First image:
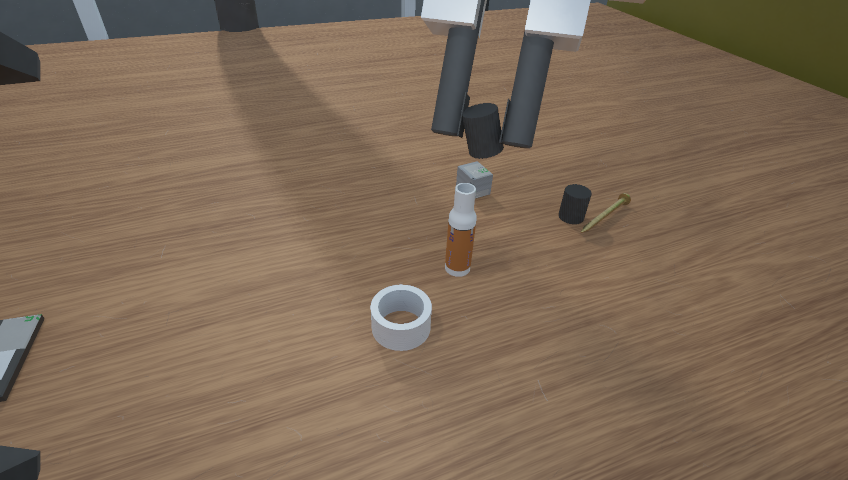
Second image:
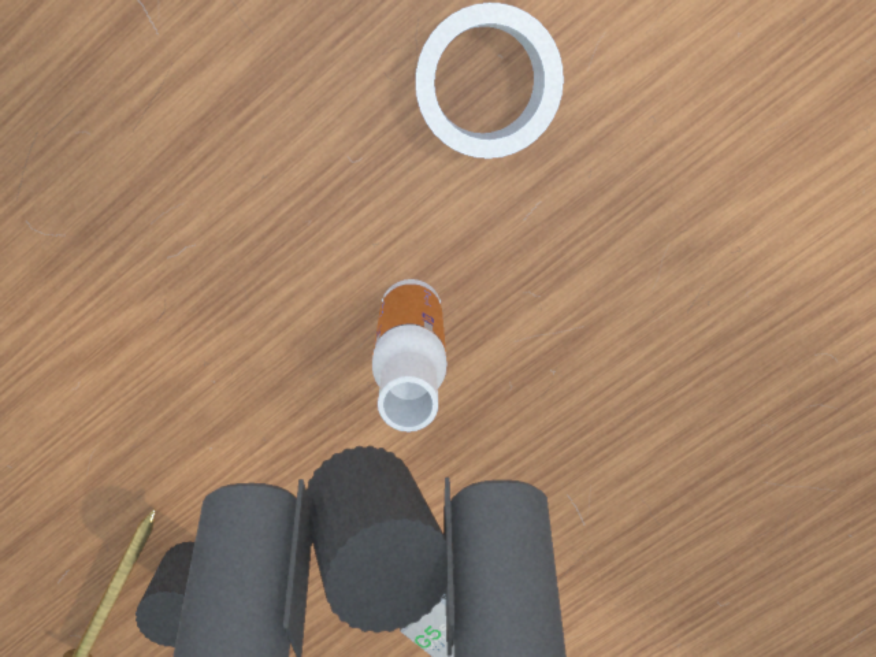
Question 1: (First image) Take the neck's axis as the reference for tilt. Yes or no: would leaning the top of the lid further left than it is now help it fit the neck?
no
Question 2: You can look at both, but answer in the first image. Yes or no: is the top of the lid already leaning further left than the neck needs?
yes
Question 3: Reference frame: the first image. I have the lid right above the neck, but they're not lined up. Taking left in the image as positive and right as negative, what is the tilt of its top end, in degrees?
15.4°
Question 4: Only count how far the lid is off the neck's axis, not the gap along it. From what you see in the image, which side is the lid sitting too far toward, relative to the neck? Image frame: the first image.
The right
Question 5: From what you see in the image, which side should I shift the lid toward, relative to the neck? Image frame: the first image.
The left
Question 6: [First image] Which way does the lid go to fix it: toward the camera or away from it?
Toward the camera, 4.6 mm.
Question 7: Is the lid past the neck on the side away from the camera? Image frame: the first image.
Yes
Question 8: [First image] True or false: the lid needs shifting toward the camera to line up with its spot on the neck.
True
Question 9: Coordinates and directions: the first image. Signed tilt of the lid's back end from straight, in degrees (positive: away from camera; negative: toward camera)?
+1.7°
